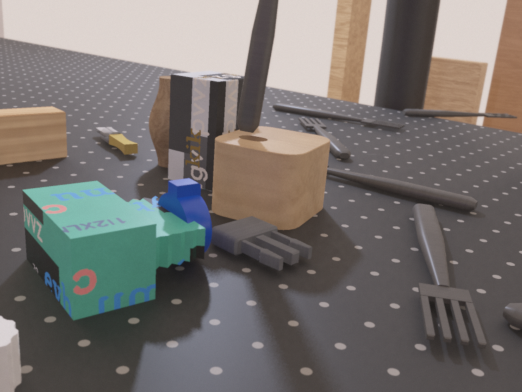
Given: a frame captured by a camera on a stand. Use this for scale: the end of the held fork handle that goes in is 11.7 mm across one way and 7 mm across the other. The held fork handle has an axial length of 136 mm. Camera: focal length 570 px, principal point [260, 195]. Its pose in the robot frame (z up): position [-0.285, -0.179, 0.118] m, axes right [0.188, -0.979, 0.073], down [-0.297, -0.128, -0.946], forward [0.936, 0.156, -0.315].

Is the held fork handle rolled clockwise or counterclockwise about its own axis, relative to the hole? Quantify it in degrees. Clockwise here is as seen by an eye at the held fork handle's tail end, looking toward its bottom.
13 degrees counterclockwise

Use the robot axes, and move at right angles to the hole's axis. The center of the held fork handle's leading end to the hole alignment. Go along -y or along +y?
-y

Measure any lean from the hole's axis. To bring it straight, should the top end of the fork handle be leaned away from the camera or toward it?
Lean it 9 degrees toward the camera.

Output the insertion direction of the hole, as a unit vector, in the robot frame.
[0.00, 0.00, -1.00]

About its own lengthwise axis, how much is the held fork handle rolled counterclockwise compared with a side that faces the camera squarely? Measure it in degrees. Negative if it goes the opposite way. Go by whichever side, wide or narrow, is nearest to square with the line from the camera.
-13

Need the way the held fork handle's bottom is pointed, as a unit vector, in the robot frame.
[-0.18, 0.07, -0.98]

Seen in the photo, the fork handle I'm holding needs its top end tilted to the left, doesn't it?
Yes

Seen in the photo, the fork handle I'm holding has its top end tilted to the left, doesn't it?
No

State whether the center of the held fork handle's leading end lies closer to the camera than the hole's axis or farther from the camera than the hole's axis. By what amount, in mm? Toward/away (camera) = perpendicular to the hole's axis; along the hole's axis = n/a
Can't tell exactly from this view: somewhere between 0.0 mm and 10.0 mm farther. A closer look or another angle would help.

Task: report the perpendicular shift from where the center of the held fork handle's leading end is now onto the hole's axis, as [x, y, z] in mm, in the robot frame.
[-1.1, -3.9, 0.0]
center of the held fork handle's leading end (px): [246, 131]
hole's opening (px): [253, 138]
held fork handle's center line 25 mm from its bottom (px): [254, 82]
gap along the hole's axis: 2.8 mm
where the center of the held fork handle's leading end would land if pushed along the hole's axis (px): [246, 137]
